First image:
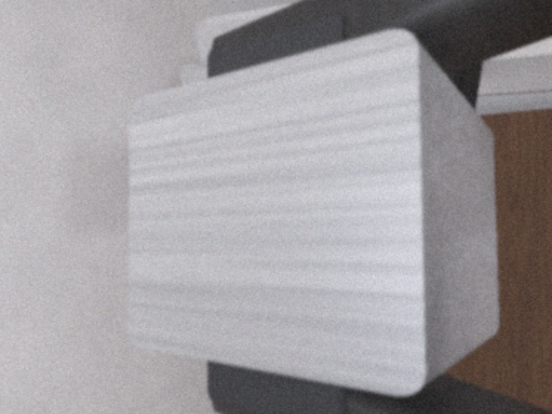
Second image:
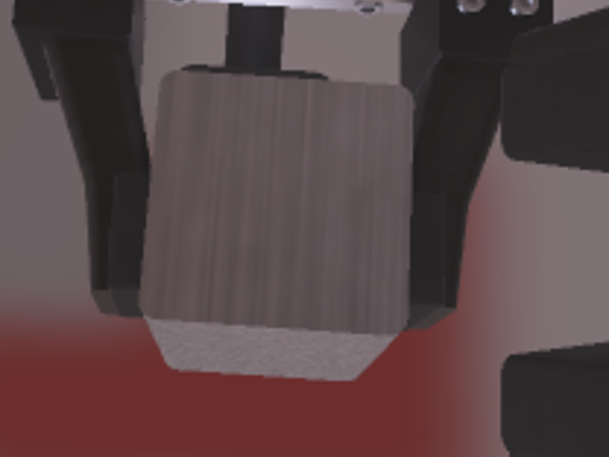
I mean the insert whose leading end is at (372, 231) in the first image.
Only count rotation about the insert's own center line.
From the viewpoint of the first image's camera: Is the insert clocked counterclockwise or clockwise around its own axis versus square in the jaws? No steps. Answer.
Counterclockwise
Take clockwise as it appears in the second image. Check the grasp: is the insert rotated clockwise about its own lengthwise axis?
Yes
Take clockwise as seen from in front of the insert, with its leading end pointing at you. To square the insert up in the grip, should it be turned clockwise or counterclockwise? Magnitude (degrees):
Counterclockwise, 2°
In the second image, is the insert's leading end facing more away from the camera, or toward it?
Toward
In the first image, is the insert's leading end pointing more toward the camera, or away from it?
Away
